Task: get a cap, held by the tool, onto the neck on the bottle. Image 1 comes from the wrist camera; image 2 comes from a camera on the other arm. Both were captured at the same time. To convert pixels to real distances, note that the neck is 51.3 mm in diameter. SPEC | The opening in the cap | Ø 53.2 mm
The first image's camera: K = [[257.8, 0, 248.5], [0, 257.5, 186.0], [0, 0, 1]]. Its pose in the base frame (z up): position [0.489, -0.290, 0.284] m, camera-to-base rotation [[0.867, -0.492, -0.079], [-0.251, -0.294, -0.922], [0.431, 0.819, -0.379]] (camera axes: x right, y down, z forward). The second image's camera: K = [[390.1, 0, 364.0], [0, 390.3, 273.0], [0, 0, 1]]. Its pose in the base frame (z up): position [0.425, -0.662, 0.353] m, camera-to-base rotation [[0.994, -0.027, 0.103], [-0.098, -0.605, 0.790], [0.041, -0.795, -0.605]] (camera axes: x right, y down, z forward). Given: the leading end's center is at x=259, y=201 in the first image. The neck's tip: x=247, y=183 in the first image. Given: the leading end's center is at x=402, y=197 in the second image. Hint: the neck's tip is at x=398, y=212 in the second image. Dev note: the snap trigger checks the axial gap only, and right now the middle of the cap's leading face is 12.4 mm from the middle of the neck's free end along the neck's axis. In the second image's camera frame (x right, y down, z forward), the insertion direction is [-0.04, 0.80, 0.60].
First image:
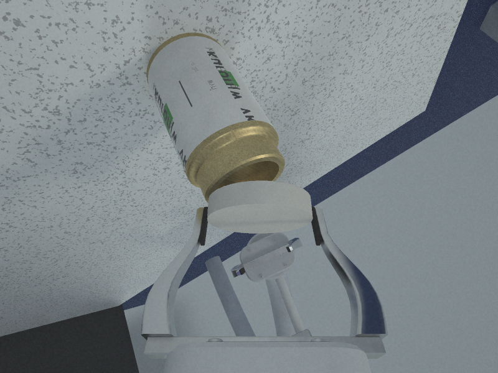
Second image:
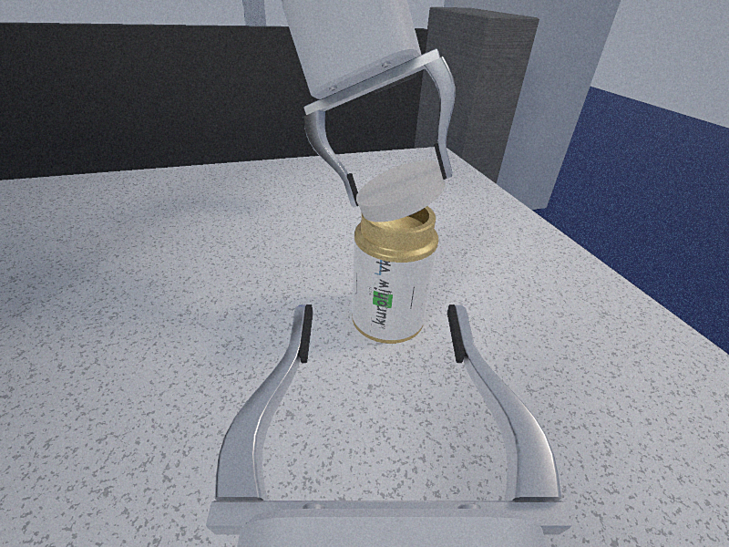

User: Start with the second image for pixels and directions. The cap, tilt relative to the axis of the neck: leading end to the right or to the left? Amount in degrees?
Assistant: 26° right
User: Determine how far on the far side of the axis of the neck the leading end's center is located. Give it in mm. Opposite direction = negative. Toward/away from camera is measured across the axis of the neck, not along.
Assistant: -2.0
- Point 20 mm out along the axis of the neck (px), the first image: x=262, y=213
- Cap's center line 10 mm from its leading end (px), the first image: x=259, y=218
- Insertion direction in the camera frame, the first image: [-0.43, -0.82, 0.38]
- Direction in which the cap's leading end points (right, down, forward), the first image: [0.00, -0.92, 0.40]
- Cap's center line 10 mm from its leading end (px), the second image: x=397, y=184
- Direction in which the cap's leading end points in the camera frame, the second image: [0.39, 0.77, 0.51]
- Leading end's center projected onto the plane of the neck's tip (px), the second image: x=401, y=214
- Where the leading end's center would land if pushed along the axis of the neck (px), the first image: x=249, y=183
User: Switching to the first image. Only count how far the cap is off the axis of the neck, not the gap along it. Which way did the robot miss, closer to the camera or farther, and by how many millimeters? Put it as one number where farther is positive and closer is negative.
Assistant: +2.2 mm
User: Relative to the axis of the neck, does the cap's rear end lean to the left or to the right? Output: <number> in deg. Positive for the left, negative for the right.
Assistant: 25
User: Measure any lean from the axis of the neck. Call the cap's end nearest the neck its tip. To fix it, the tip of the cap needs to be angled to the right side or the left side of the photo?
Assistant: It needs to be angled to the left side.
